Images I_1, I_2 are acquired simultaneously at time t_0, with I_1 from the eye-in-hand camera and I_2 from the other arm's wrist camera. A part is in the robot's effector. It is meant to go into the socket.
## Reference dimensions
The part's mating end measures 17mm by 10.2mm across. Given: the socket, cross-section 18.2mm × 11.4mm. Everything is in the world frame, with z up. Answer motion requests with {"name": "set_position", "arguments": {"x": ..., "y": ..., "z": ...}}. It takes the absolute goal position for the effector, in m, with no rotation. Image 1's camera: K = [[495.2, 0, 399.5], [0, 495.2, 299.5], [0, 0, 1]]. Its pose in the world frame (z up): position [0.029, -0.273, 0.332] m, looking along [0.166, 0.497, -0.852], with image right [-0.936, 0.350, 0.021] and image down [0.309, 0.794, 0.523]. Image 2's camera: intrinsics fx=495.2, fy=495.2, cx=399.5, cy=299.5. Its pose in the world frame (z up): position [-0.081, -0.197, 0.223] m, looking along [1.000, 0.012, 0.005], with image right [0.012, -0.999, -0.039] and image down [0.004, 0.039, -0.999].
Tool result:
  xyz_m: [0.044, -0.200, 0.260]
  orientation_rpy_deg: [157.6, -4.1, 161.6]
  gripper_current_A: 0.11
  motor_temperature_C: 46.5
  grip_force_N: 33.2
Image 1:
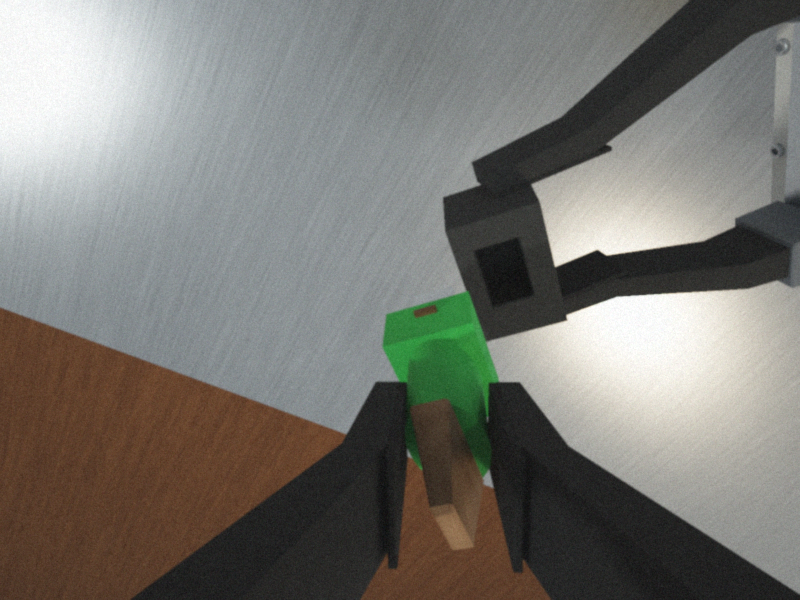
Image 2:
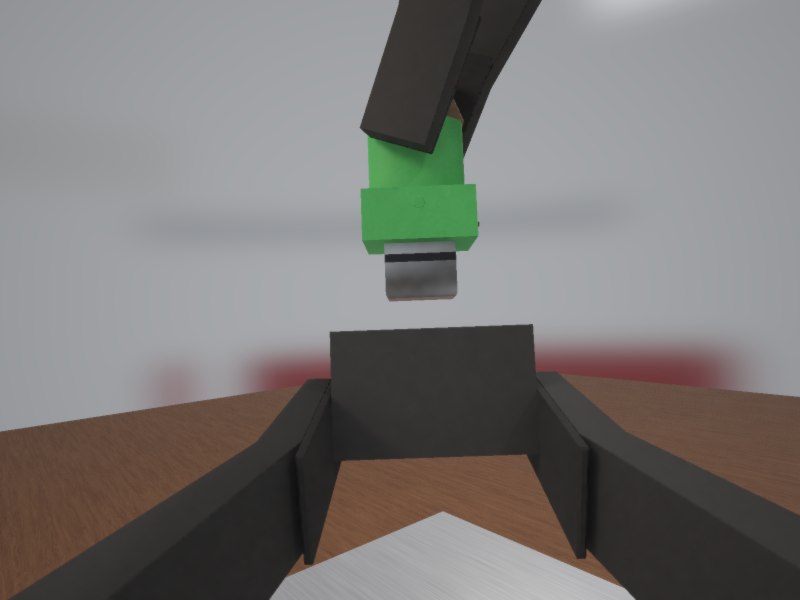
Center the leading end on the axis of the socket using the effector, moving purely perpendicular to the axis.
{"name": "set_position", "arguments": {"x": 0.026, "y": -0.202, "z": 0.261}}
